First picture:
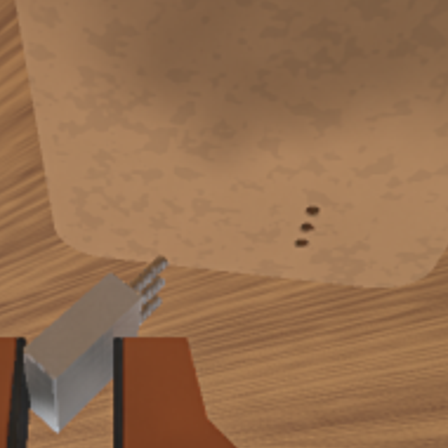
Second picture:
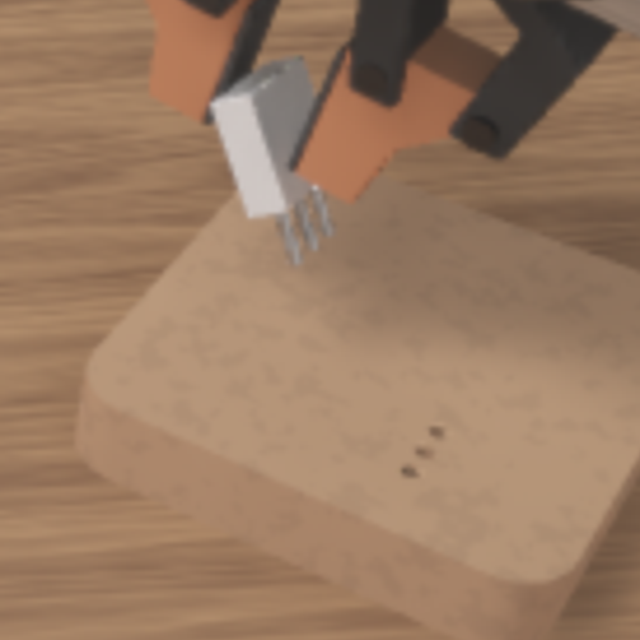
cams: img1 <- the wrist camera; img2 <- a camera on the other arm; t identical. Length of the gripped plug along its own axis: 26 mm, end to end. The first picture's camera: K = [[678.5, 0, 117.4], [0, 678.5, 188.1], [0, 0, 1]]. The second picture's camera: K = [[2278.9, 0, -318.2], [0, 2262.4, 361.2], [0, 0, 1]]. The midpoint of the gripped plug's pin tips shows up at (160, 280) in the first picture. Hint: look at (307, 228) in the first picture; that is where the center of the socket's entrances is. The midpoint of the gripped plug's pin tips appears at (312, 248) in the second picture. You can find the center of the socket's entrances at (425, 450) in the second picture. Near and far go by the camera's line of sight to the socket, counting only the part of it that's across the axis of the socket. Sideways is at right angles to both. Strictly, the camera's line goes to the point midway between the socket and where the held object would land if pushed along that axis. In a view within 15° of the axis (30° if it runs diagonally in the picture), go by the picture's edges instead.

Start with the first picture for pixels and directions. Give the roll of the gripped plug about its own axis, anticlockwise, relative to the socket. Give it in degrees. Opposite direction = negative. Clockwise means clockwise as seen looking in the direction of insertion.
-2
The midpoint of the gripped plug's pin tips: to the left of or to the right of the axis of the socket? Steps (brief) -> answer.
Tip at (160, 280), socket at (307, 228)
Gap along the axis ≈ 19.1 mm
Pushed straight in, it lands at (172, 185)
Its miss has a component of 136.5 px to the left
Scale that way ≈ 5.76 px/mm
Offset = 136.5 / 5.76 = 23.7 mm
=> left
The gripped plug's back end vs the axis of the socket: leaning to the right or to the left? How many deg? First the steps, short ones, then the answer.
Tip at (160, 280)
20 mm back along its center line: (70, 365)
If it were straight, that would be at (144, 405)
The difference has a component of 75.1 px to the left
At about 7.04 px/mm, that's 75.1 / 7.04 = 10.7 mm
Its back end leans asin(10.7 / 20) = 32° that way, so its tip points to the right
=> 32° left
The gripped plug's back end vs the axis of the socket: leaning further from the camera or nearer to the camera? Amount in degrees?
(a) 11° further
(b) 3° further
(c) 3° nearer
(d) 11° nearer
d
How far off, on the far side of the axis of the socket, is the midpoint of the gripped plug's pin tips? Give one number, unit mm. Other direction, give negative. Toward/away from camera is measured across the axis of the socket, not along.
-10.7
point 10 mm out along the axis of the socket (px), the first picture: (308, 276)
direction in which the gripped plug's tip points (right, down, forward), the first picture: [0.66, -0.53, 0.53]
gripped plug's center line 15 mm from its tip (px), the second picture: (280, 151)
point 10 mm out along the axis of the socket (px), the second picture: (442, 398)
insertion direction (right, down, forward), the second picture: [-0.02, 0.75, 0.66]
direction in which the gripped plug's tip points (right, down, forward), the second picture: [0.37, 0.90, 0.24]
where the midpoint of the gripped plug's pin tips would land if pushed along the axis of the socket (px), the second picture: (286, 350)
